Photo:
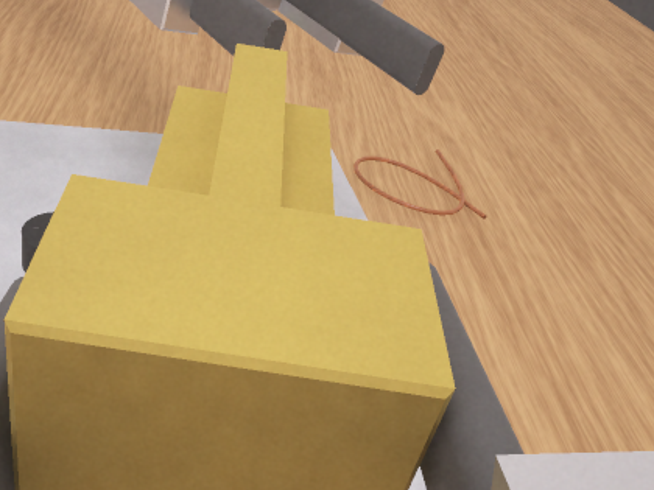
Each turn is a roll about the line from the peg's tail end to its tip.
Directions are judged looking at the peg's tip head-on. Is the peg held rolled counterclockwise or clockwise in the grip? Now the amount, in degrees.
counterclockwise, 12°
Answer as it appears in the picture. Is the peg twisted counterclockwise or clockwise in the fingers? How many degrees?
clockwise, 12°
